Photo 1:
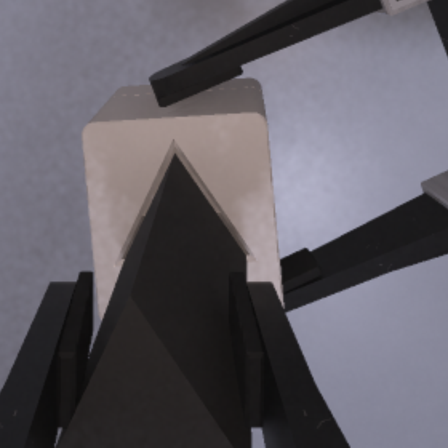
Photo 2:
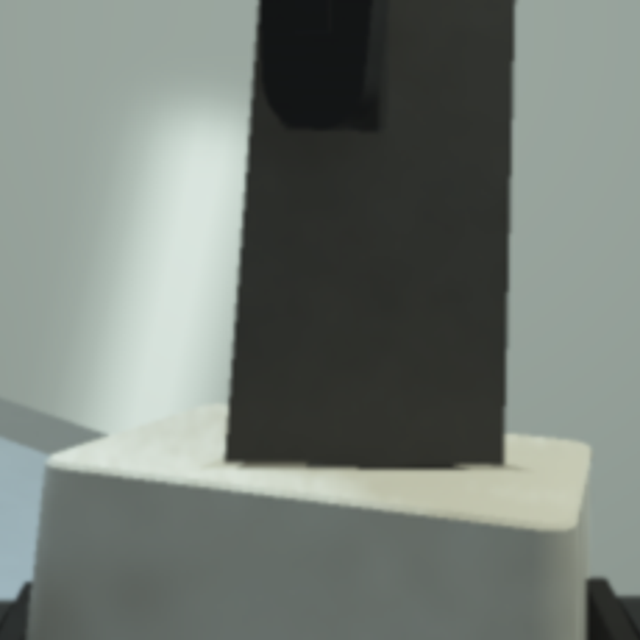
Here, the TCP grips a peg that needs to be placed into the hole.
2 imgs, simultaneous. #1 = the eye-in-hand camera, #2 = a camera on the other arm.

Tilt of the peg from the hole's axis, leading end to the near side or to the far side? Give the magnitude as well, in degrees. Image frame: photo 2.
0°
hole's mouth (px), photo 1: (181, 222)
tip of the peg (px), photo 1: (181, 223)
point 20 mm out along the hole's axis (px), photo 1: (169, 275)
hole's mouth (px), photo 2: (347, 449)
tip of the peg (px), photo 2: (346, 447)
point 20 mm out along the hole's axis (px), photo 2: (359, 226)
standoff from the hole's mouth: 0.2 mm
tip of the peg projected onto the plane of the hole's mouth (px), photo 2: (346, 449)
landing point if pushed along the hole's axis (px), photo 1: (181, 222)
